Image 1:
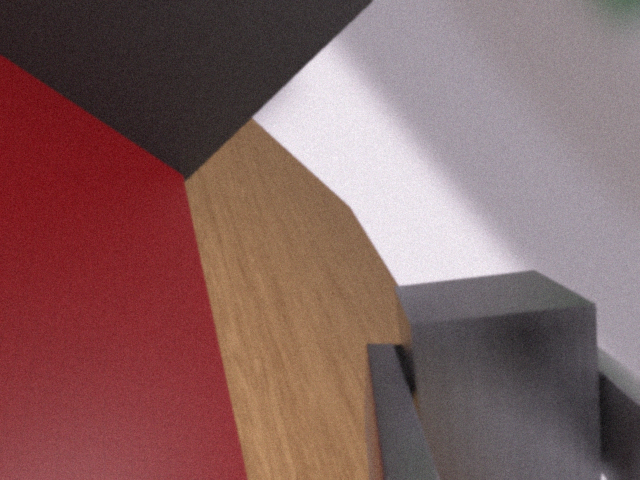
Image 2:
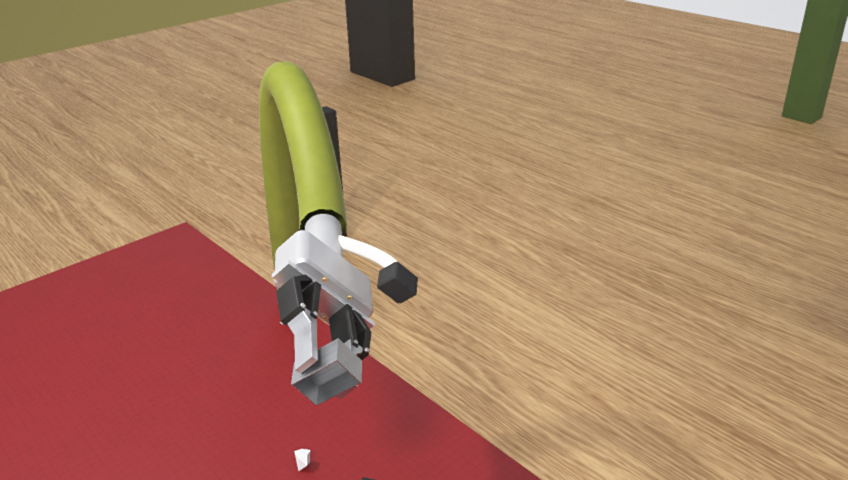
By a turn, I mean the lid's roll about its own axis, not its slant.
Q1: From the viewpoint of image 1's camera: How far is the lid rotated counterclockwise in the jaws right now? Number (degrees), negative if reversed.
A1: +8
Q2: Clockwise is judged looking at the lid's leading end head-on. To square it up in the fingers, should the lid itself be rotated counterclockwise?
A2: yes
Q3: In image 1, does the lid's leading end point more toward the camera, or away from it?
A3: away
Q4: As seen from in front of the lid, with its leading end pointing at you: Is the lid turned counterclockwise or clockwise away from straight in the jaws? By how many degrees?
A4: 8 deg clockwise
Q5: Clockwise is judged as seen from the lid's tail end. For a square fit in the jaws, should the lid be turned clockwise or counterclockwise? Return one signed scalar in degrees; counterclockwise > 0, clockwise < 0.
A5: -8
